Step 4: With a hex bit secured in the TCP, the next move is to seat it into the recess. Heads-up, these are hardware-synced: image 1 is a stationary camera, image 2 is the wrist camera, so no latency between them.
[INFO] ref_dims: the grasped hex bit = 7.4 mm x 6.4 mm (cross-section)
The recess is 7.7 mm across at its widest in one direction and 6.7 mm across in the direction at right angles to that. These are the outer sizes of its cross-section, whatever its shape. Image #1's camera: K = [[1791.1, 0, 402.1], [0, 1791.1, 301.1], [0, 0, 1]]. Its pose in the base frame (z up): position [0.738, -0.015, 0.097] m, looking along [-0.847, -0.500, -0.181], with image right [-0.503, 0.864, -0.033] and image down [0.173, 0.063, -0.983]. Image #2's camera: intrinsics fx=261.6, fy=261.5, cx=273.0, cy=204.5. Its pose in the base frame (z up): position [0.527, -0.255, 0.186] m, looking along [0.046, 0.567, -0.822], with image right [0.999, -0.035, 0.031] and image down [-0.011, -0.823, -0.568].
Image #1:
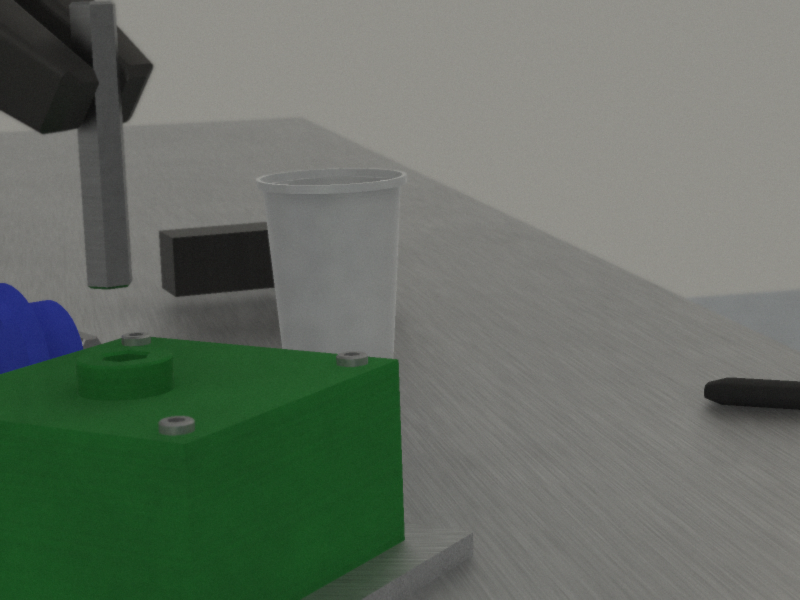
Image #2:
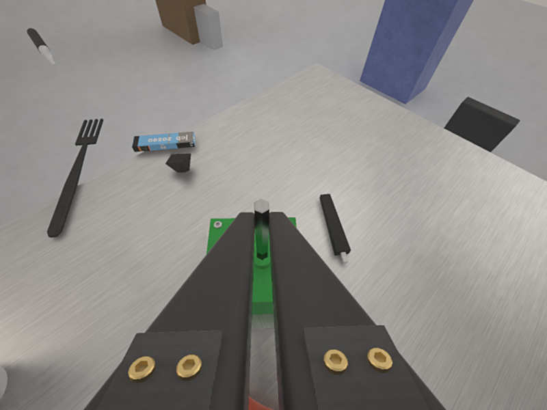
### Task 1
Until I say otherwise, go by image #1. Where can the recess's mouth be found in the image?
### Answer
(123, 355)
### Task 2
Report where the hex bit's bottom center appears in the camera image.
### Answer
(110, 286)
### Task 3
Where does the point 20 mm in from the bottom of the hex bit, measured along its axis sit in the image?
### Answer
(102, 156)
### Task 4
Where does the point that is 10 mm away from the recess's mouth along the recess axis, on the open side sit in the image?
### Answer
(119, 292)
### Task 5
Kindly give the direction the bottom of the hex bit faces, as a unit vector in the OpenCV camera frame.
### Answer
[0.03, 0.98, 0.18]
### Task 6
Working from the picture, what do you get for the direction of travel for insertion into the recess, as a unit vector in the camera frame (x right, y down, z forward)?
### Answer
[0.03, 0.98, 0.18]
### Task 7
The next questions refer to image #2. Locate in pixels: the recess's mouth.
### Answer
(262, 253)
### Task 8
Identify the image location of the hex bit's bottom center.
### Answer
(262, 248)
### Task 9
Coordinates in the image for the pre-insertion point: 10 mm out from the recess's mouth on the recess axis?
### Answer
(262, 246)
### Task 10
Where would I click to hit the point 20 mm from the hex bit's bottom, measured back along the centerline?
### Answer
(261, 231)
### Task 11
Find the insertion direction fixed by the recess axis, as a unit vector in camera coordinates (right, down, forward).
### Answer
[-0.03, 0.57, 0.82]
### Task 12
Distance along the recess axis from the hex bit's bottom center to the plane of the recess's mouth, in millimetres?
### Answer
11 mm
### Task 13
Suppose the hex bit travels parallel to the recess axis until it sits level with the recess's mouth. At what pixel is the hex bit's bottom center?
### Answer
(262, 256)
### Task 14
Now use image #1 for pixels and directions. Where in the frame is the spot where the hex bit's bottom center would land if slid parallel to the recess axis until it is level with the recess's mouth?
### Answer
(114, 354)
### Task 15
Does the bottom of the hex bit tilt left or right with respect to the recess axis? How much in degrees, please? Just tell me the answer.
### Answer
0°
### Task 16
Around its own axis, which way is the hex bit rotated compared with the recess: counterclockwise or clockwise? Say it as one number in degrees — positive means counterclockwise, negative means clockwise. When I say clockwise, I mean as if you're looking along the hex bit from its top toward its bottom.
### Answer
3
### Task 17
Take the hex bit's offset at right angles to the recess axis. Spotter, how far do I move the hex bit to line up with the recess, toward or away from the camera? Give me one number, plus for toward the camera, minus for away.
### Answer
+1 mm
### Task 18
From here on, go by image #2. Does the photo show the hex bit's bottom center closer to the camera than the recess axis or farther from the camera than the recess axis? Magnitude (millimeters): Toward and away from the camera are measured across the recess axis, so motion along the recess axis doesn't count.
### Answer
2 mm closer
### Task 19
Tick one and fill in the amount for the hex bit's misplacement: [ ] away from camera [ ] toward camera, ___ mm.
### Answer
Toward camera, 2 mm
